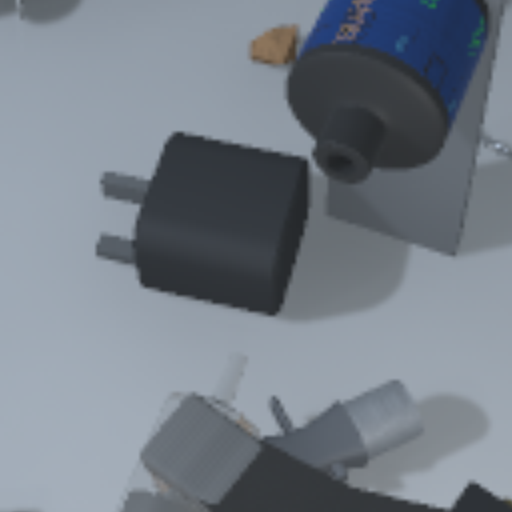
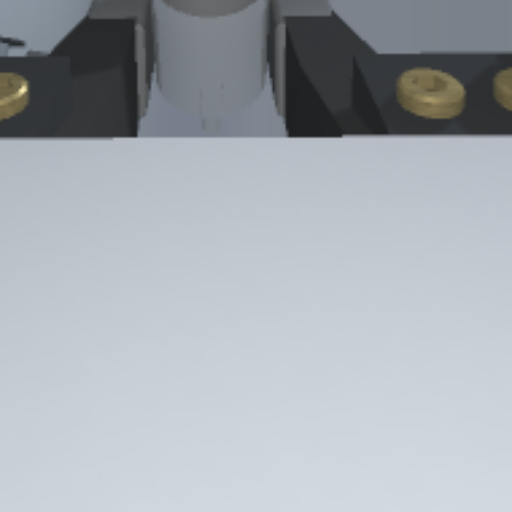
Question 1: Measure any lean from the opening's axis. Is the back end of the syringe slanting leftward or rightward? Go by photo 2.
It slants leftward.
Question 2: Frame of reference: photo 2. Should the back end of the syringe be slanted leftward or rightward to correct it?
It should be slanted rightward.
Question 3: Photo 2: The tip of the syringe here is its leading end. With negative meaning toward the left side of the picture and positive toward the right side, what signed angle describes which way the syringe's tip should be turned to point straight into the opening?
-7°
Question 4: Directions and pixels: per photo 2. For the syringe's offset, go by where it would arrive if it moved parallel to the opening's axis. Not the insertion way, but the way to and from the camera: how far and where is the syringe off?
1.7 mm too far from the camera
